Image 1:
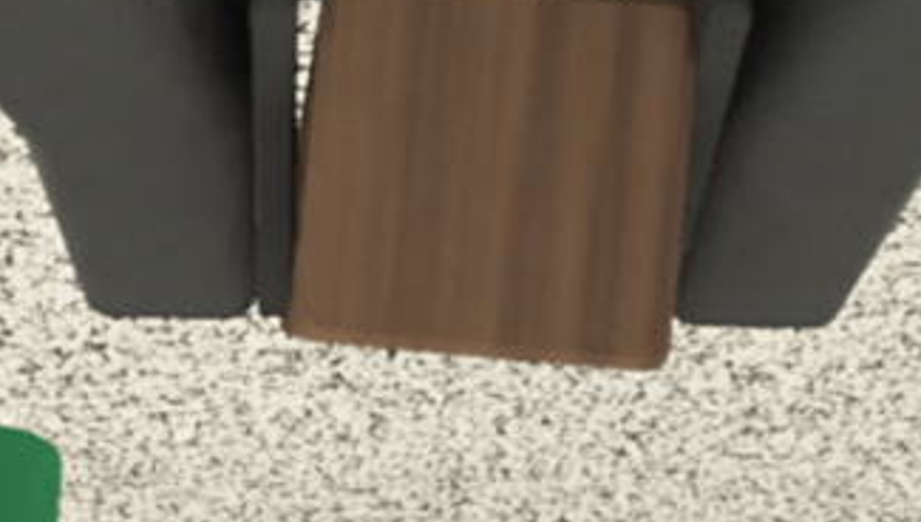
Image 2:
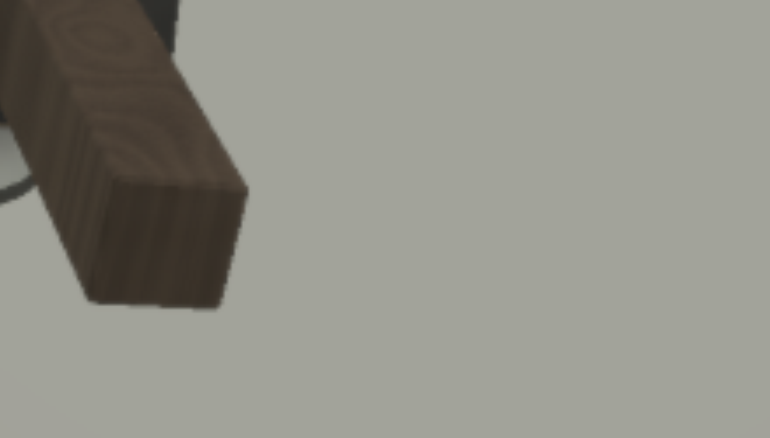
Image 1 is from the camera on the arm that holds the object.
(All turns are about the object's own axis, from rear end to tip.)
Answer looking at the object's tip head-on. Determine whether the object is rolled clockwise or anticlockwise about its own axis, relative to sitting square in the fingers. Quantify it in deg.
4° anticlockwise

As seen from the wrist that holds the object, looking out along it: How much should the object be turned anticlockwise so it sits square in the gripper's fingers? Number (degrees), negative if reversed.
4

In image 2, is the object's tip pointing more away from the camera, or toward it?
toward
